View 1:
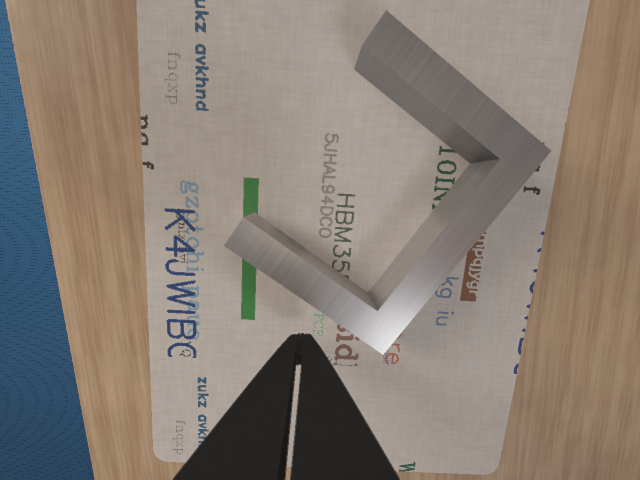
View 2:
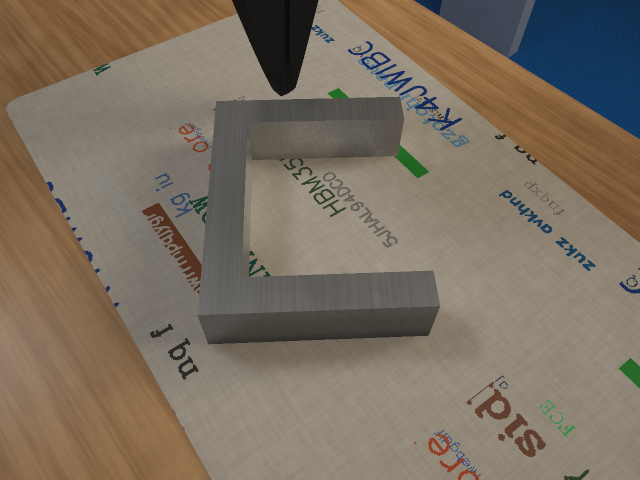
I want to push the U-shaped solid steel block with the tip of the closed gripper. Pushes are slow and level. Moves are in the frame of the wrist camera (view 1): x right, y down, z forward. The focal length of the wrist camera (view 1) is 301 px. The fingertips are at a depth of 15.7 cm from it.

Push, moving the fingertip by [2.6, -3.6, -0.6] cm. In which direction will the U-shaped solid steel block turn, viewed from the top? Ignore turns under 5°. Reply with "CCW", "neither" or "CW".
neither

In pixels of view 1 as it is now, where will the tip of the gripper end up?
[352, 270]

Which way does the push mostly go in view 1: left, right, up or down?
up
